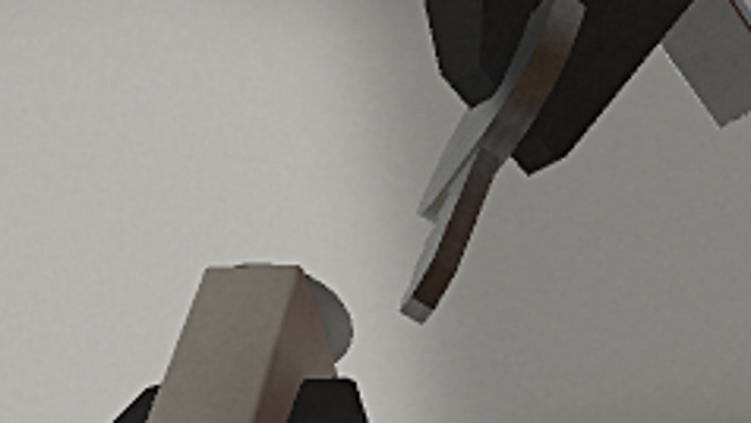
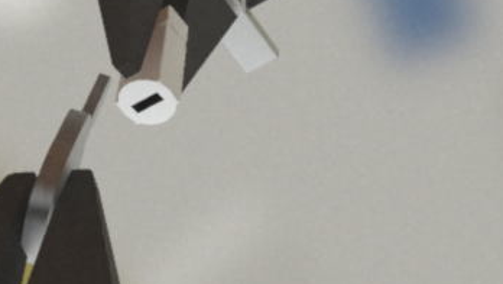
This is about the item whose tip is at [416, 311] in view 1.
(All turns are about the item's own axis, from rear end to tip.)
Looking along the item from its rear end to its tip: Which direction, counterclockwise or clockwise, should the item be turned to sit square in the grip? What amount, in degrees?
counterclockwise, 24°
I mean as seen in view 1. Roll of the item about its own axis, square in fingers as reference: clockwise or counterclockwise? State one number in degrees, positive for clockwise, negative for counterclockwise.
-24
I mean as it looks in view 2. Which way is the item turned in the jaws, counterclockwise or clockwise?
clockwise
